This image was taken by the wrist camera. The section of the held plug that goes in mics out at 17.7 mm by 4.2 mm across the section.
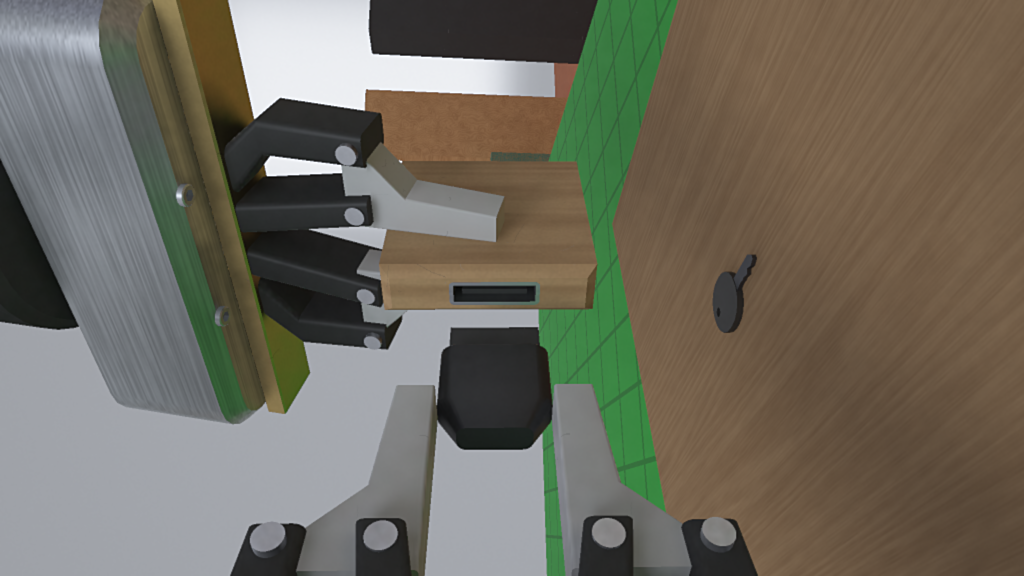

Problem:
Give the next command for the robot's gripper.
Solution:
It's lined up and straight, so guide it straight in.

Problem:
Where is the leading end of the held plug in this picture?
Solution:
(494, 334)

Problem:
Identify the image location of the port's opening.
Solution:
(494, 293)

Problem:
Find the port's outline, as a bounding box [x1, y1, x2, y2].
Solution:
[452, 285, 536, 301]

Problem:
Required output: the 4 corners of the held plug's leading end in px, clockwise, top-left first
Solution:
(450, 326), (538, 326), (537, 341), (451, 342)

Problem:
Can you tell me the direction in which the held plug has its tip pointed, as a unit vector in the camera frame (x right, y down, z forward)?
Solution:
[-0.02, -0.60, 0.80]

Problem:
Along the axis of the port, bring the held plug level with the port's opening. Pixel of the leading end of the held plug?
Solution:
(494, 293)

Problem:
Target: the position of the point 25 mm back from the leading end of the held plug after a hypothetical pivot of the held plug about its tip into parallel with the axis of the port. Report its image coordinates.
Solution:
(494, 427)
